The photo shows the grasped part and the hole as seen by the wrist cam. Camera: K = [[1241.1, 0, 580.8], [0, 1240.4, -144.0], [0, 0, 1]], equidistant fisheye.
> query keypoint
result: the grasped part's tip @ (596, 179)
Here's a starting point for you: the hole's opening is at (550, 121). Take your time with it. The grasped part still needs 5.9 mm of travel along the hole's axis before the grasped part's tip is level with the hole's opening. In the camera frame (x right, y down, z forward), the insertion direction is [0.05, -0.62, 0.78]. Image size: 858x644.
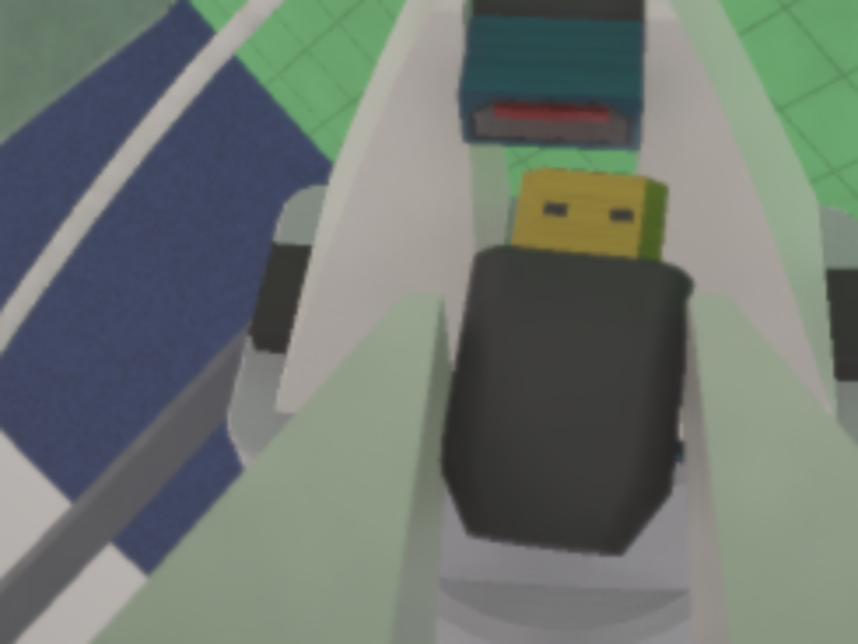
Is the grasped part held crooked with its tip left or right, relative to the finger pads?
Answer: Right
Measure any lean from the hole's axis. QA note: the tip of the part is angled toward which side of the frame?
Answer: Right
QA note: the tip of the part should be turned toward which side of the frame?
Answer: Left
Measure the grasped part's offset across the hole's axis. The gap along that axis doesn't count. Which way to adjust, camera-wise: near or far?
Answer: Near.
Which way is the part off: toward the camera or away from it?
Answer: Away from the camera, 1.0 mm.
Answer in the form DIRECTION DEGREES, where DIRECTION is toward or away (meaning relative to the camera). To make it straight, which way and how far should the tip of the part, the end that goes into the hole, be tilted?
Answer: away 15
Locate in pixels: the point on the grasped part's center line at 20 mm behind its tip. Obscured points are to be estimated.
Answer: (568, 382)
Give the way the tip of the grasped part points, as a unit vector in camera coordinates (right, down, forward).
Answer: [0.13, -0.80, 0.59]
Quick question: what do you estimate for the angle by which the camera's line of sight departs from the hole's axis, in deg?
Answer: 51
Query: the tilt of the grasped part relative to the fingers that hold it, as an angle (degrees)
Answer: 25
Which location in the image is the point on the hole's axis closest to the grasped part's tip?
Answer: (546, 169)
